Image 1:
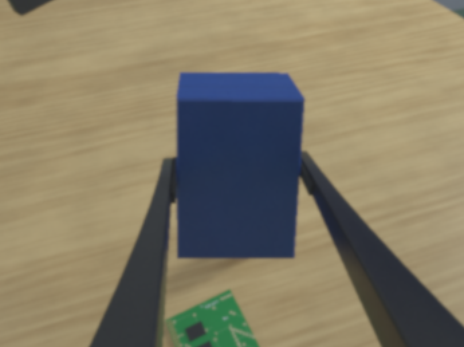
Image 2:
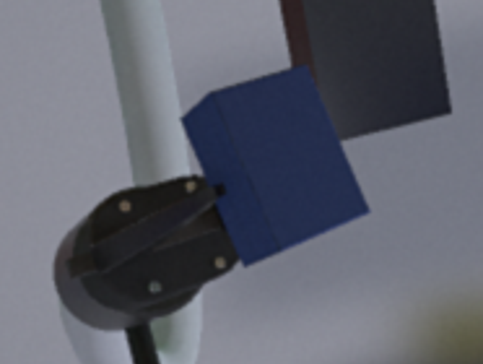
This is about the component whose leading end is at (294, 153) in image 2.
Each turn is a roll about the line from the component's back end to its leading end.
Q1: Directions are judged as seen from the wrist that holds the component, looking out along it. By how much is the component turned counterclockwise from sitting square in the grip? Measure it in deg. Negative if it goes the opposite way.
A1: -2.9
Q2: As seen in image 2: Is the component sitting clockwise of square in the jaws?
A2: No
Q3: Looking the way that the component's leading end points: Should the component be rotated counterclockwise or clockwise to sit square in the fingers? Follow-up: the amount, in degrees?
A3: 2.9° counterclockwise
